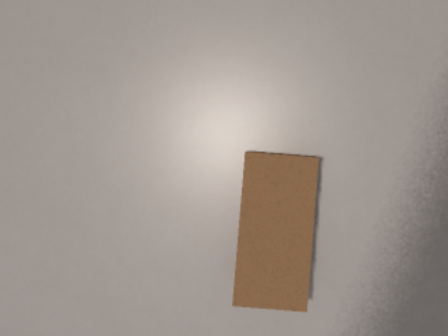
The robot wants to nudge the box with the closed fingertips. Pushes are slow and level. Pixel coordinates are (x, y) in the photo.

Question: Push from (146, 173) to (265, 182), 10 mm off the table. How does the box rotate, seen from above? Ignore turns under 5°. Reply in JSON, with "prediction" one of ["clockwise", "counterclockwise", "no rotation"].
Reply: {"prediction": "clockwise"}
